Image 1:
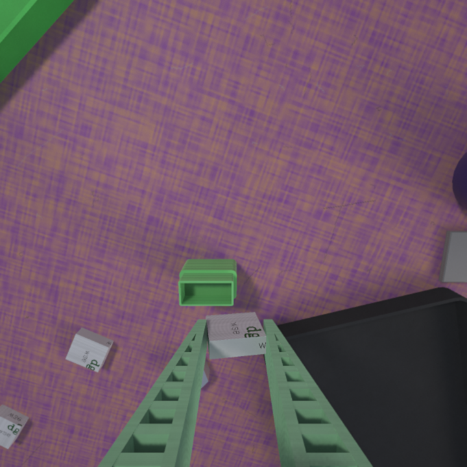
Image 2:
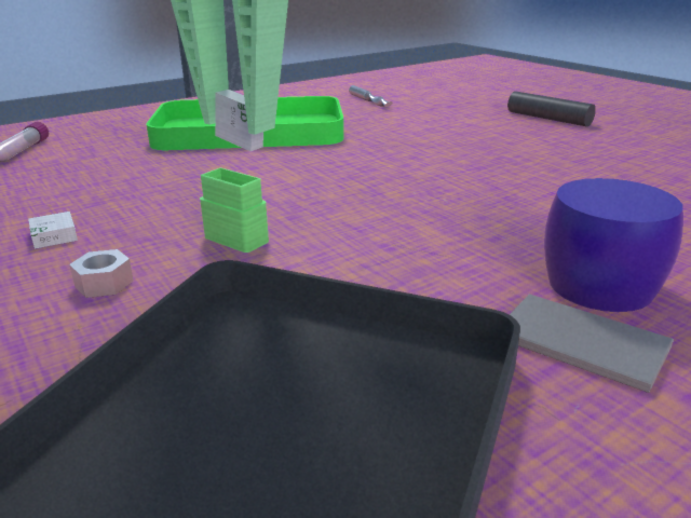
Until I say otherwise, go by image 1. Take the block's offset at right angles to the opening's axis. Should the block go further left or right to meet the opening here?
left

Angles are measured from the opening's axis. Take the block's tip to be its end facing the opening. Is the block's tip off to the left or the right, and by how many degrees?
The left, 9°

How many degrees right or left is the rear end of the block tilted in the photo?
9° right.

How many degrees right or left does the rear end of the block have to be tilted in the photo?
9° left.

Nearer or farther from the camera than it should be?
farther

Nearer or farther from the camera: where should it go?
nearer
